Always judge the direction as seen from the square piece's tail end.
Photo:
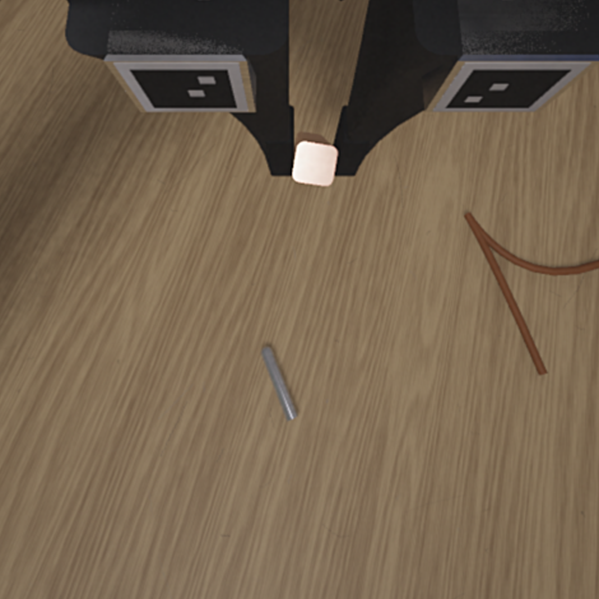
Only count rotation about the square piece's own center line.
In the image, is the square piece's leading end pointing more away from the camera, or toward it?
Away
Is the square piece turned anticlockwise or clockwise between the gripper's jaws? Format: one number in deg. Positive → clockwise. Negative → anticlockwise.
9
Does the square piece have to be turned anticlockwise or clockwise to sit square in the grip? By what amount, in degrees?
9 degrees anticlockwise
